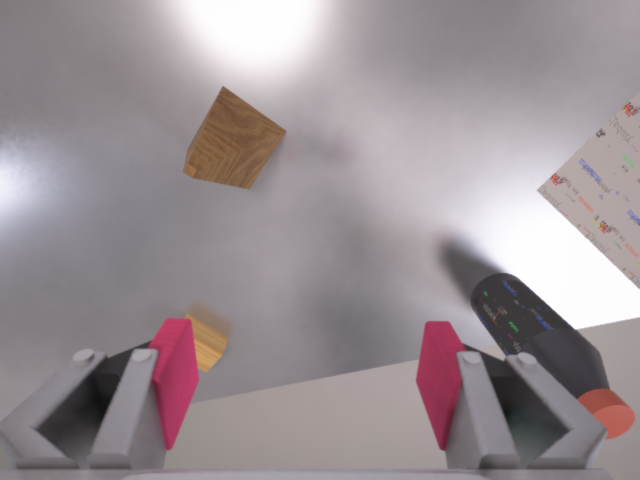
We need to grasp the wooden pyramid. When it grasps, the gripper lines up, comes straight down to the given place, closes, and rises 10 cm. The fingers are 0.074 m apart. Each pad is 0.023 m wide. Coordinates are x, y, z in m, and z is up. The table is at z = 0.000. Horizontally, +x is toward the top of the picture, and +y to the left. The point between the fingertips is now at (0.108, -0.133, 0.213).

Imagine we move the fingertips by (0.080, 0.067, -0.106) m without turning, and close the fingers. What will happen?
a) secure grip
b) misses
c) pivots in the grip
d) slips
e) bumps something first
b

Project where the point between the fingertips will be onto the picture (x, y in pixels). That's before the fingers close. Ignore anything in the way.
(179, 90)

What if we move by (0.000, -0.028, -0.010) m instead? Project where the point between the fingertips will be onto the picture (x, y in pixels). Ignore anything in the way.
(388, 331)

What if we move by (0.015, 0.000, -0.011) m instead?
(308, 296)
